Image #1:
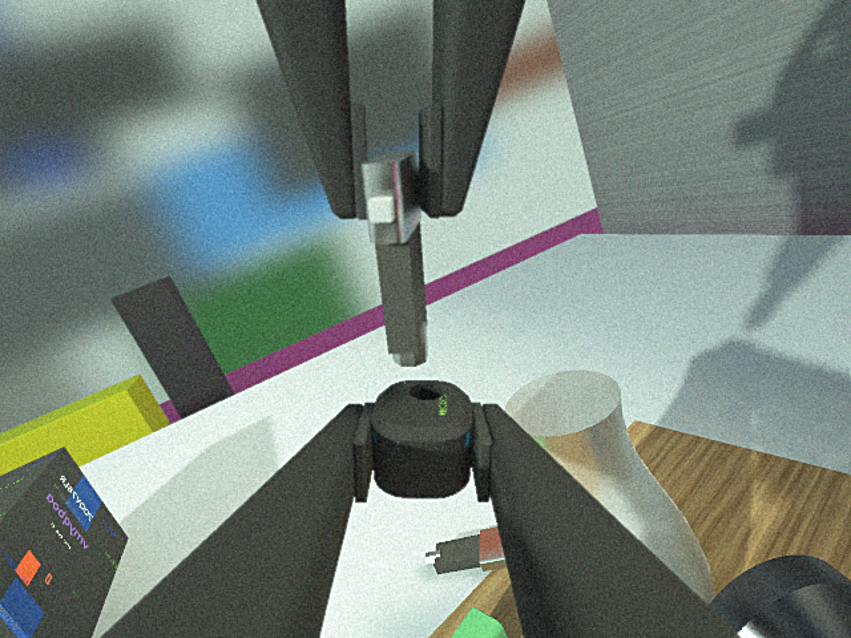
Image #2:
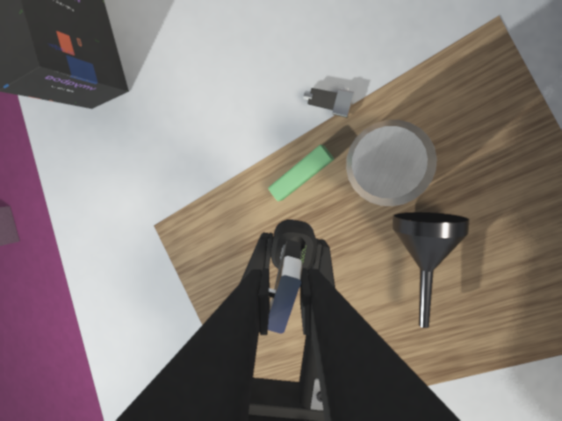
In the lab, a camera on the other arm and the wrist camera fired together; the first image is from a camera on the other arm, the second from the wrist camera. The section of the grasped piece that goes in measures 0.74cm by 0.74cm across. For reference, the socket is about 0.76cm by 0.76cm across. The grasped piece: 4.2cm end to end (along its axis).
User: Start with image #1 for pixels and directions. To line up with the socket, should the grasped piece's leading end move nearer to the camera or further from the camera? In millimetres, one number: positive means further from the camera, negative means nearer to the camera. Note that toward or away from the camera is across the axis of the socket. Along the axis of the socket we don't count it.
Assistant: 0.2
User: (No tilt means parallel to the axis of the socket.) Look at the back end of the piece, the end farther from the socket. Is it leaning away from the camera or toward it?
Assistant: Toward it
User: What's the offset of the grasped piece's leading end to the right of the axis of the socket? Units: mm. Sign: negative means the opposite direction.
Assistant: -3.4
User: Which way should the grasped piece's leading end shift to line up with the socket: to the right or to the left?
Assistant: right
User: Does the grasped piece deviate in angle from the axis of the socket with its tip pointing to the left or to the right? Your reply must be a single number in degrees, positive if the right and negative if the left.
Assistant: 4
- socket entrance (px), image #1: (426, 391)
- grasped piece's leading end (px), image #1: (410, 358)
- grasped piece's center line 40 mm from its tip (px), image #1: (392, 168)
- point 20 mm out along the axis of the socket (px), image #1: (426, 307)
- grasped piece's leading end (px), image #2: (290, 250)
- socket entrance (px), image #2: (297, 244)
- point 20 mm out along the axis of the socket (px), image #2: (299, 260)
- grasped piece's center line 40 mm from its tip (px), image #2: (283, 301)
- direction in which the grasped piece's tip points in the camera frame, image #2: [0.07, -0.29, 0.96]
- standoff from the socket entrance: 8.3 mm
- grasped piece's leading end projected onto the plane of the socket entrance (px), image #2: (289, 243)
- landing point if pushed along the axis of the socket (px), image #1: (411, 392)
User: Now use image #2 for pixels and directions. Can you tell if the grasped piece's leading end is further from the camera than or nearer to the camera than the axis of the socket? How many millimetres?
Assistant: nearer, 0.5 mm
